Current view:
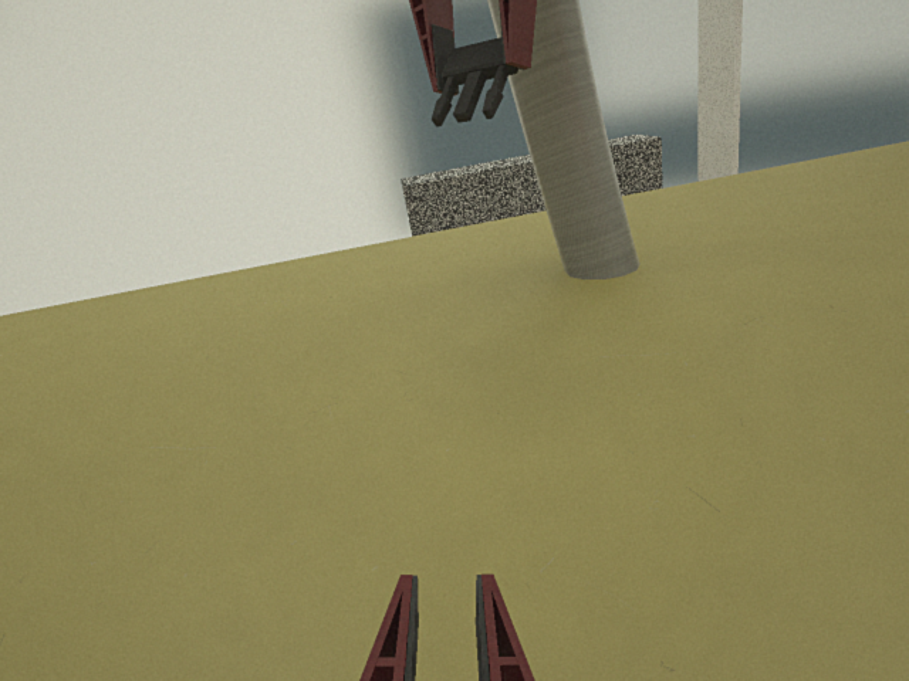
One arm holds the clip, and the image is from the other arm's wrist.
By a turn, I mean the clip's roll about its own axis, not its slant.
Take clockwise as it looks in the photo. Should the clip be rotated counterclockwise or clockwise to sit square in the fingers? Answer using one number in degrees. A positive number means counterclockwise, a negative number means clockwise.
+9
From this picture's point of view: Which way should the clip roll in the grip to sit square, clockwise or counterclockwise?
Counterclockwise
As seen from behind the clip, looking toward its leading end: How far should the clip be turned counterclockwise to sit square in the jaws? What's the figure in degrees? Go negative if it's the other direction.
-9
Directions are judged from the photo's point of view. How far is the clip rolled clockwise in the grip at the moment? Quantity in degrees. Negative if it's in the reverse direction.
+9
